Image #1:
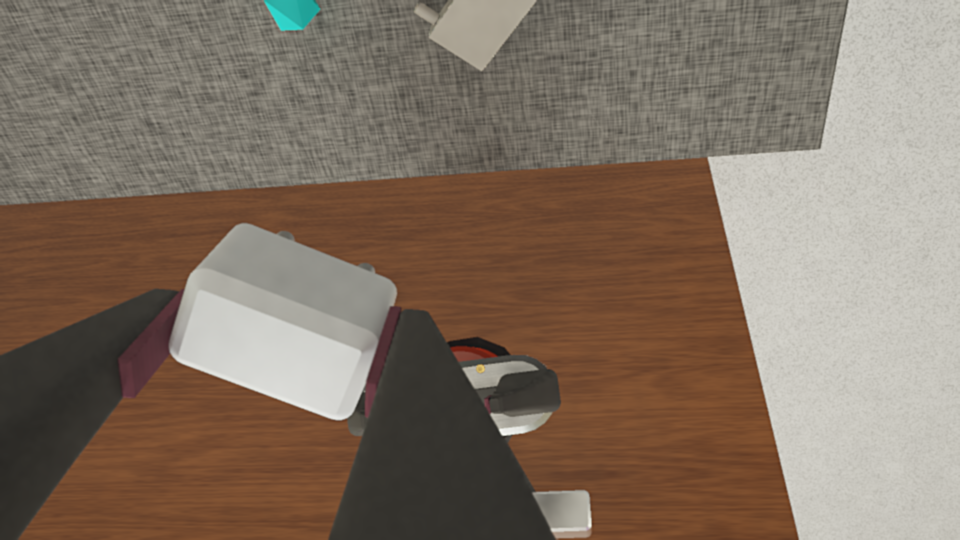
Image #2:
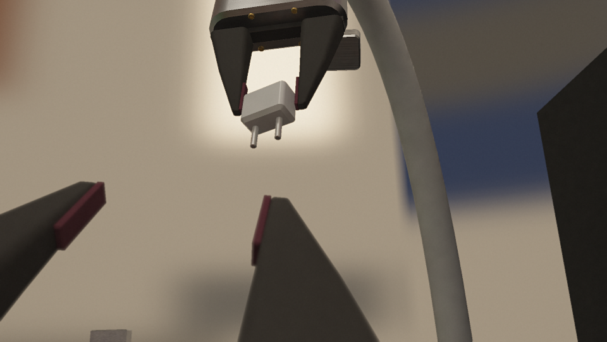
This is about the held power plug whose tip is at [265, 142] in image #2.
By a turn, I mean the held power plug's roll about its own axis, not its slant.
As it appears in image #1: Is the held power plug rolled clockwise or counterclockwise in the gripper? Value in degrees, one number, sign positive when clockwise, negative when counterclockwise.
+19
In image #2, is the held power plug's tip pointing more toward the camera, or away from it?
toward
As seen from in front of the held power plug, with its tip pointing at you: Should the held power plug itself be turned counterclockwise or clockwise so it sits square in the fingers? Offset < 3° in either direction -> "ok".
clockwise
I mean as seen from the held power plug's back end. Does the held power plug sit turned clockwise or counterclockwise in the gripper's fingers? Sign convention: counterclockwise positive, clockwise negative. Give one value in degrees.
-19
